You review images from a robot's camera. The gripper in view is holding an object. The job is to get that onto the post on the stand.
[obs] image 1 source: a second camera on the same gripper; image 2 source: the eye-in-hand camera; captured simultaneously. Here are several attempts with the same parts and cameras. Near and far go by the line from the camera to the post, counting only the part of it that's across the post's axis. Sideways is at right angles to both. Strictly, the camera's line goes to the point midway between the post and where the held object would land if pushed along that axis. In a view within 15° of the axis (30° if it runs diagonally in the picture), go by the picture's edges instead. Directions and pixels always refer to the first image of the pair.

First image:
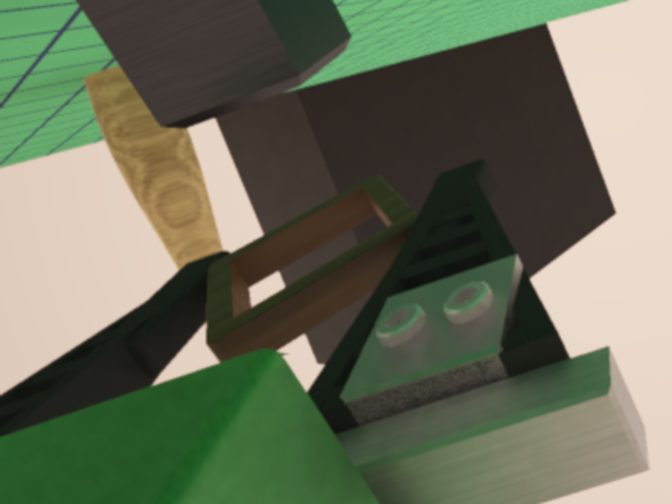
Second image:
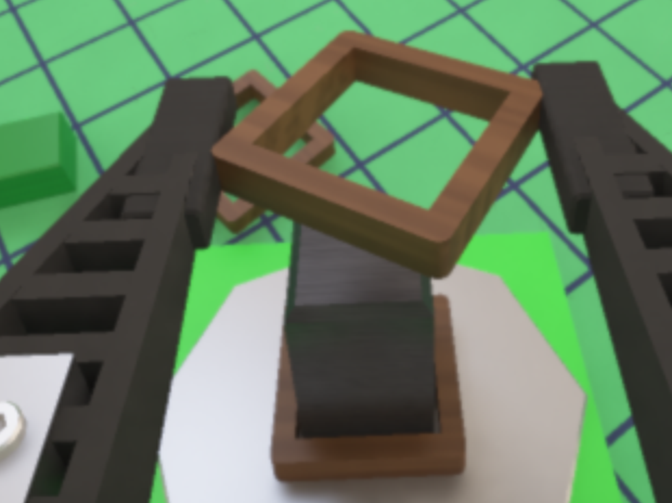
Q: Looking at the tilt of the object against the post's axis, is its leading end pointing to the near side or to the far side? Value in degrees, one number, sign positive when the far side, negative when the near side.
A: 0
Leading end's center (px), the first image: (307, 243)
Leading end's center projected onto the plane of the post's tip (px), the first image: (224, 110)

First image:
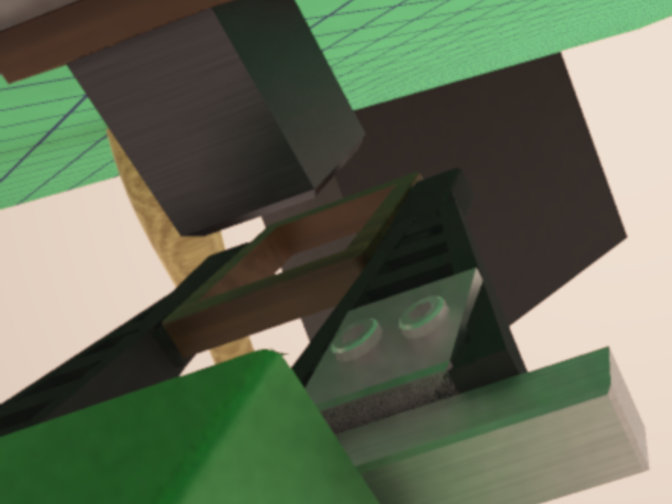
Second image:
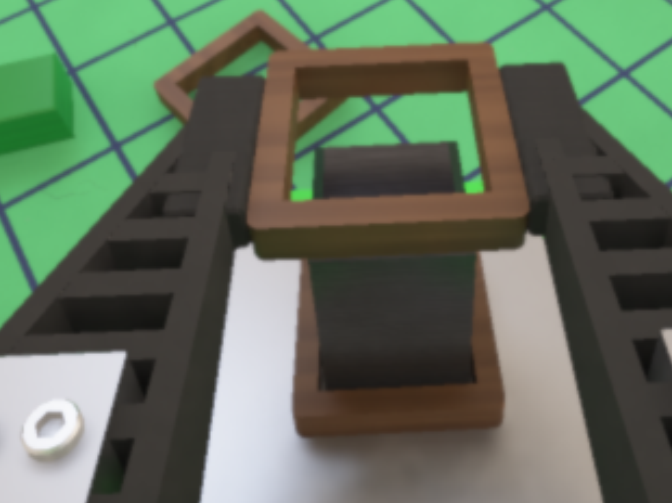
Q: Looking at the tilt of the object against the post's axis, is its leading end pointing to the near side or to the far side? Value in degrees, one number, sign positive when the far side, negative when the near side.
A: 3
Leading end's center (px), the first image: (306, 237)
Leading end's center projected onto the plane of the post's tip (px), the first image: (282, 195)

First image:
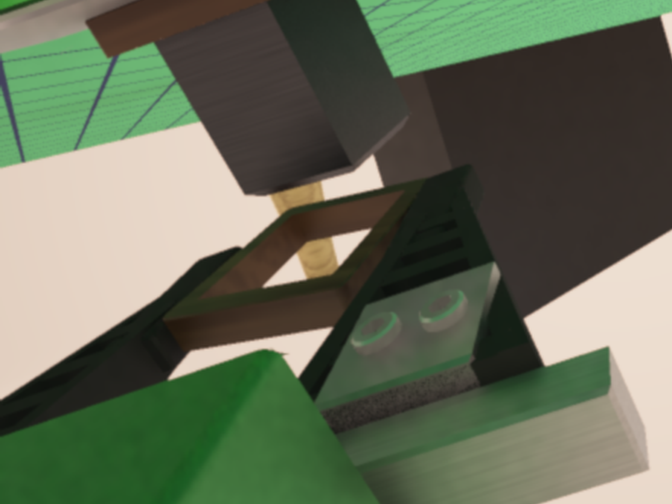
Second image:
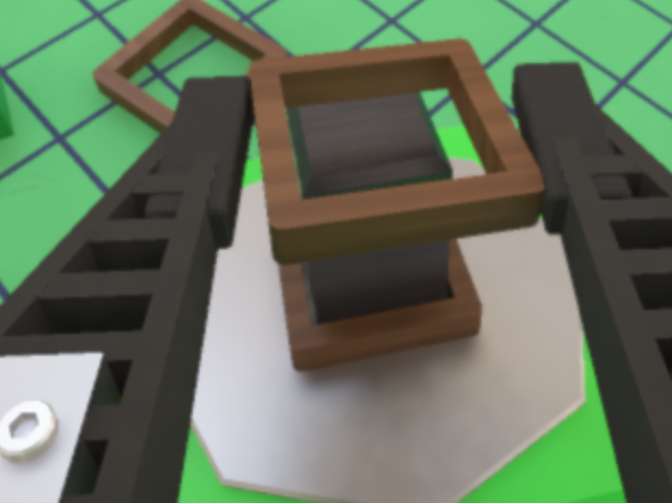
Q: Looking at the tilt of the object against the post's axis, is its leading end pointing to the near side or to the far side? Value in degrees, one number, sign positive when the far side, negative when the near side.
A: -1
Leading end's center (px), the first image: (309, 240)
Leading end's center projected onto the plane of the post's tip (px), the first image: (287, 202)
